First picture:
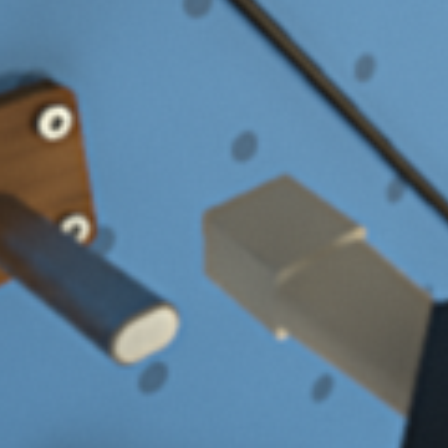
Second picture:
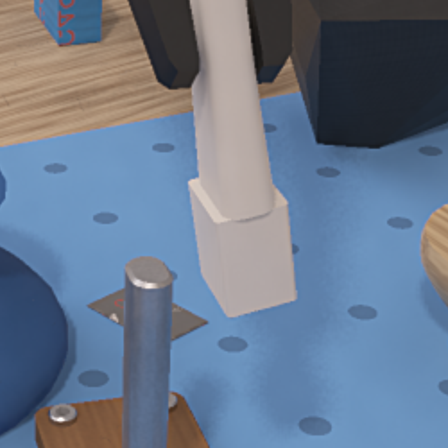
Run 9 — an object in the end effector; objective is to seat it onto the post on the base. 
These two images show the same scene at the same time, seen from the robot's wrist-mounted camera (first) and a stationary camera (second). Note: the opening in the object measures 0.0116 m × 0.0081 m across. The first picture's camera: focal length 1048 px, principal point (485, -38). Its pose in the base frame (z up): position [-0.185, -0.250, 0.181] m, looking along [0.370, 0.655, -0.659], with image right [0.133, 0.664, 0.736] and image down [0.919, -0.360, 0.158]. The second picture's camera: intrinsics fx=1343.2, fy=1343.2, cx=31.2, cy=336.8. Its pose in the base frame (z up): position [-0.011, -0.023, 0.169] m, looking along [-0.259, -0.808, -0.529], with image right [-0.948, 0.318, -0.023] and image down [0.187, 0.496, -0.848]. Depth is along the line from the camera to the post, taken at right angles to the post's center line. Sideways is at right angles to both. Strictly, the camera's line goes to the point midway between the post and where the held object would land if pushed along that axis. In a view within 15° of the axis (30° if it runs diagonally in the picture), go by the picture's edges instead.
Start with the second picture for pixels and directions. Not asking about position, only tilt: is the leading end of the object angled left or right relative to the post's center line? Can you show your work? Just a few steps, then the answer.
Leading end at (248, 286)
30 mm back along its center line: (227, 115)
If it were straight, that would be at (260, 108)
The difference has a component of 33.4 px left
At about 6.94 px/mm, that's 33.4 / 6.94 = 4.8 mm
Its tail end leans asin(4.8 / 30) = 9° that way, so its leading end points right
Answer: Right
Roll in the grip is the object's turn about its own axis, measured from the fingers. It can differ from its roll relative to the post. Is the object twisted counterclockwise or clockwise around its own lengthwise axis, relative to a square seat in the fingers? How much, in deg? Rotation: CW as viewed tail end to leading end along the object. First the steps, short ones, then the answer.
Across its leading end, its midline runs from (213, 296) to (282, 277)
Square in the fingers, that would run from (213, 296) to (282, 277)
So it's rolled about 0°
Answer: 0°
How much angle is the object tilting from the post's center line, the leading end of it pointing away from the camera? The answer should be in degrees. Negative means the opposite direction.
3
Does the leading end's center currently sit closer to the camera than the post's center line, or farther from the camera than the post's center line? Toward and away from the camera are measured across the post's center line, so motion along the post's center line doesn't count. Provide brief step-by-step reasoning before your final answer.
The second picture: leading end at (248, 286), post at (148, 269)
The first picture: leading end at (245, 222), post at (147, 335)
Let g be the gap along the axis, d the offset away from the second picture's camera, and s the offset to the right in the second picture
s ≈ 16.1 mm
In the second picture it looks -2.4 mm out along the axis: 0.87 g + 0.49 d - 0.02 s = -2.4
In the first picture it looks 1.2 mm out along the axis: 0.65 g - 0.59 d - 0.47 s = 1.2
Solving: g = 3.7 mm, d = -10.8 mm
Answer: Closer
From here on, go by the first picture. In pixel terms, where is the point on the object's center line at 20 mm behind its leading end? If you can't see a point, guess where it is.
(336, 292)
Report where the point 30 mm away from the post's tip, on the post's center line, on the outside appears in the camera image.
(278, 433)
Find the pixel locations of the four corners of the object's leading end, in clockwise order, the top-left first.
(200, 210), (287, 170), (286, 233), (202, 276)
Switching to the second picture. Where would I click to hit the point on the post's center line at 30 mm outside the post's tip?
(153, 100)
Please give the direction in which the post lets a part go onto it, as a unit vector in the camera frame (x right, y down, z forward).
[0.02, 0.85, 0.53]
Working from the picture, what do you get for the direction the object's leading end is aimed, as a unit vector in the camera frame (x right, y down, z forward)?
[0.19, 0.81, 0.55]
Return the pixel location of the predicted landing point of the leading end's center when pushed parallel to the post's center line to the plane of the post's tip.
(246, 306)
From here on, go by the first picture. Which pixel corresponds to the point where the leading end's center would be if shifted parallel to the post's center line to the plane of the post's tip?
(231, 214)
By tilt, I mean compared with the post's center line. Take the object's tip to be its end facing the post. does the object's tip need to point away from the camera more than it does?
yes
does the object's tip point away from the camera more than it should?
no
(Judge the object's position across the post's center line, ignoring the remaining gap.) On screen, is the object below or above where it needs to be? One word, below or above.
above
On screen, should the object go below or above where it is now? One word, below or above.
below
